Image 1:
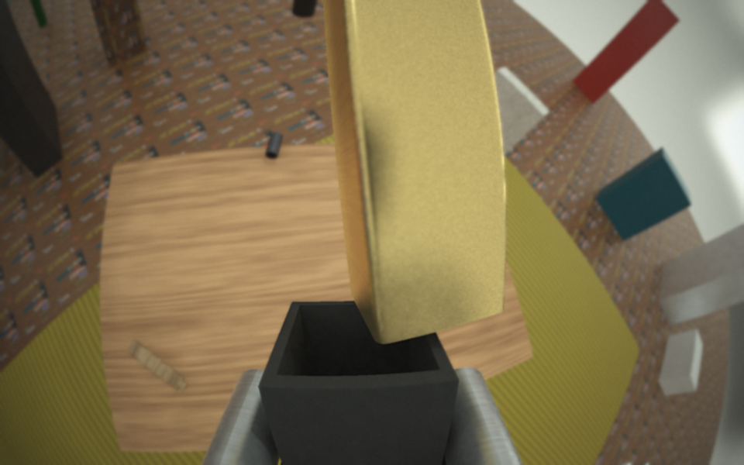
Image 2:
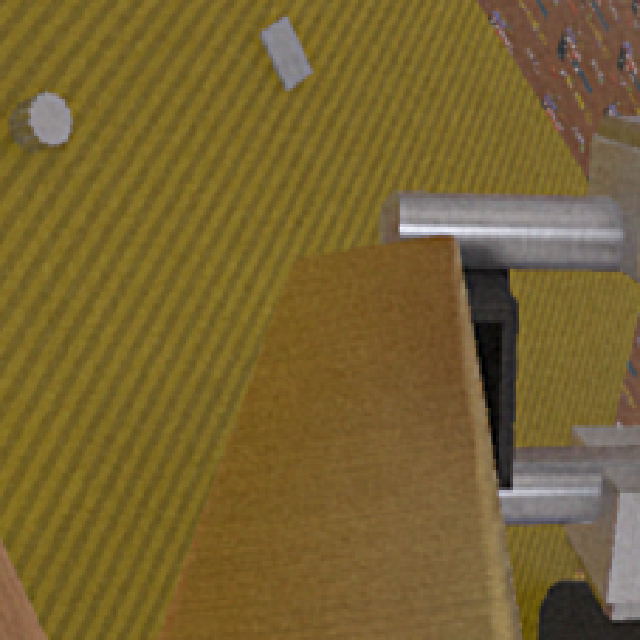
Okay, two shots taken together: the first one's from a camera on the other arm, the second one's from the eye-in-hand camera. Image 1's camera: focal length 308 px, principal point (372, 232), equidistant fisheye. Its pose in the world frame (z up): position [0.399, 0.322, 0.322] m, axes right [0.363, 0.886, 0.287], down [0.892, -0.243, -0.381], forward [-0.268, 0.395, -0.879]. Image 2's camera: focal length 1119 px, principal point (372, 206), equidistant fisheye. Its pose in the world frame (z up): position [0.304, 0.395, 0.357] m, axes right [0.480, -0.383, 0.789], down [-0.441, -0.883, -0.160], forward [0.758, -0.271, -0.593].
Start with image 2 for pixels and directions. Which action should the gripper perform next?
Tilt the held object's tail end 5° toward the camera, pivoting on its tip. Turn it 10° clockwise, as seen from its tail end. Move the held object 0.0031 m right and 0.0109 m away from the camera. Then push it straight in.
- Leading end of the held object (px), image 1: (421, 301)
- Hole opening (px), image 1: (356, 333)
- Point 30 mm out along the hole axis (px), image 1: (351, 124)
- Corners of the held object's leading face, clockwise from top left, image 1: (349, 291), (447, 272), (508, 310), (377, 345)
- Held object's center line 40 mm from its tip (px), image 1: (399, 48)
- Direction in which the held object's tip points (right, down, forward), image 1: [0.09, 0.98, 0.20]
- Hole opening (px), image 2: (418, 402)
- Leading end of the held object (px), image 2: (386, 325)
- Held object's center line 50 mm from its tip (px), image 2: (374, 537)
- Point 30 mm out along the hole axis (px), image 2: (429, 497)
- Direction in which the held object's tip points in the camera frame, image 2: [0.03, -0.23, 0.97]
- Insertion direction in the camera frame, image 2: [0.00, -0.14, 0.99]
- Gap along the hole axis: 0.0031 m
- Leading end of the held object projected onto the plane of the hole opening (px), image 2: (386, 319)
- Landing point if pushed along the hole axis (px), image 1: (420, 317)

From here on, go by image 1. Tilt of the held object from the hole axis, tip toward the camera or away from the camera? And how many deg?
Toward, 1°

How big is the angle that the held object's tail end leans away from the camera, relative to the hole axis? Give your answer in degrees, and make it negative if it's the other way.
1
